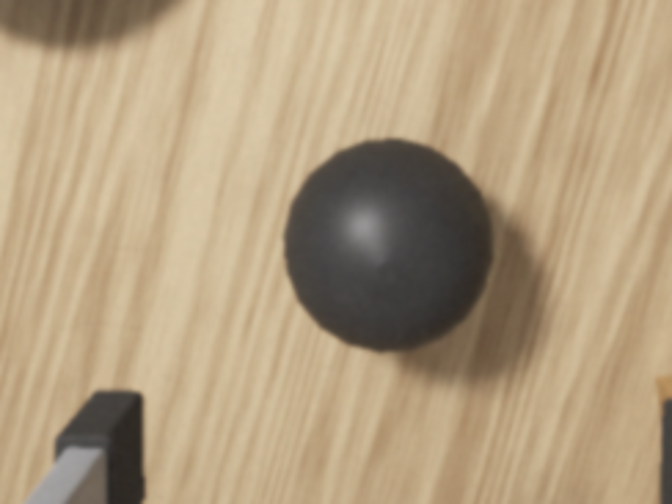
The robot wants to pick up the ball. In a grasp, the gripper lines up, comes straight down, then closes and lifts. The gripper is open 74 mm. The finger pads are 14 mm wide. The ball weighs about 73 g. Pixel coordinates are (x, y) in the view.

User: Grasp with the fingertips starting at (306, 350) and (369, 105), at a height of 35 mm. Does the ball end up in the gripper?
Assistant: Yes
